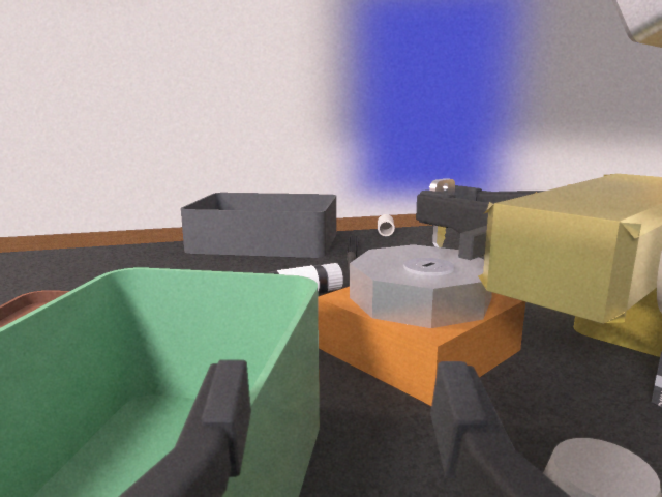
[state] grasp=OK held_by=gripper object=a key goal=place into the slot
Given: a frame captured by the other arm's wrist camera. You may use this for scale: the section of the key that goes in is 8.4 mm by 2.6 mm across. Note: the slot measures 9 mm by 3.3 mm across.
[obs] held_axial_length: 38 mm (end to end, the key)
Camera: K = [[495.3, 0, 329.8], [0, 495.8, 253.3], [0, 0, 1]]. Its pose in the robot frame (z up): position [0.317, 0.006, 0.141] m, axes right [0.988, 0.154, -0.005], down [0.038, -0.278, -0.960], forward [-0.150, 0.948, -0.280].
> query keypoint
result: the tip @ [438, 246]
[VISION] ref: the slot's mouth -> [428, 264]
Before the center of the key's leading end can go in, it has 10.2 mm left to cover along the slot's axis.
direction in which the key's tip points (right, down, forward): [-0.01, 0.96, 0.27]
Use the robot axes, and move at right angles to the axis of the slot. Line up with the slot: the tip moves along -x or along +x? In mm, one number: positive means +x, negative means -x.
-4.9
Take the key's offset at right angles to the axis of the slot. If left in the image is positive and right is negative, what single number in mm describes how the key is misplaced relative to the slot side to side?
-4.8 mm
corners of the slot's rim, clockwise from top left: [421, 265], [431, 262], [436, 263], [426, 267]
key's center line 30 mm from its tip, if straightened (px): [441, 193]
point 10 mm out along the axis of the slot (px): [429, 247]
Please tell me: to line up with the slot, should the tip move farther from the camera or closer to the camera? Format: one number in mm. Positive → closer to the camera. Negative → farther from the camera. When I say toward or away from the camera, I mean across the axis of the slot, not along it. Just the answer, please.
1.8
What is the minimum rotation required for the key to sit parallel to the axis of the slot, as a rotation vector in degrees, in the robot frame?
[0, -1, 0]
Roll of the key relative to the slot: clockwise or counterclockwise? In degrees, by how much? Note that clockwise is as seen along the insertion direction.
Hard to tell from this view: somewhere between 26.0 degrees clockwise and 6.0 degrees counterclockwise. A closer look or another angle would help.
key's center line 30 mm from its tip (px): [442, 193]
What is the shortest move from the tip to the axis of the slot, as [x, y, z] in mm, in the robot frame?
[-4.9, -1.5, 0.0]
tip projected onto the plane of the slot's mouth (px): [437, 264]
